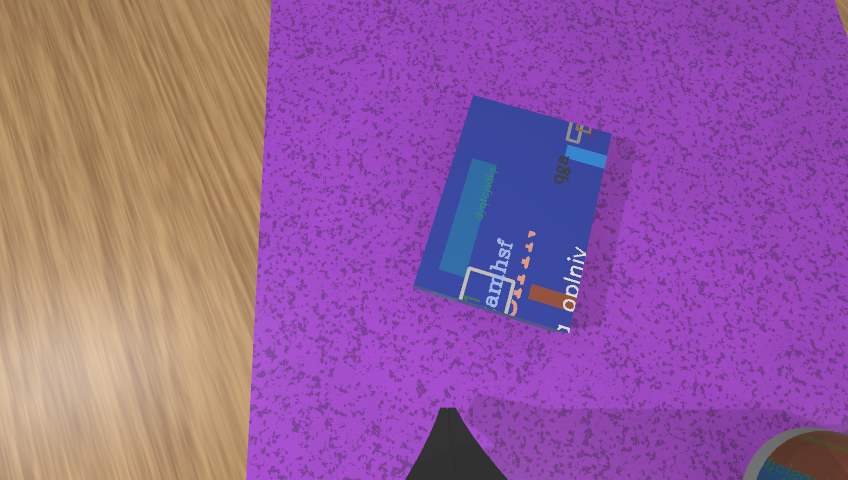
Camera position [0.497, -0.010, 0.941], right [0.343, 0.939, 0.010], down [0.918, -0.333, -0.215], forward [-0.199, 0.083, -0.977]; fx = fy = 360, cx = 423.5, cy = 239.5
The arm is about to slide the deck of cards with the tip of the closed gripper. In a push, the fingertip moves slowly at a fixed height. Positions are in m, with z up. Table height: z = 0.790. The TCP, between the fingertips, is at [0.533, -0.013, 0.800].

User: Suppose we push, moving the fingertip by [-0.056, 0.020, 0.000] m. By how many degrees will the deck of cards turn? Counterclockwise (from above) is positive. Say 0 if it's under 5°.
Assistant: -14

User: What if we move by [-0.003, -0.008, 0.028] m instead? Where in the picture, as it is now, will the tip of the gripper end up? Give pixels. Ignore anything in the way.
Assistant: [425, 443]
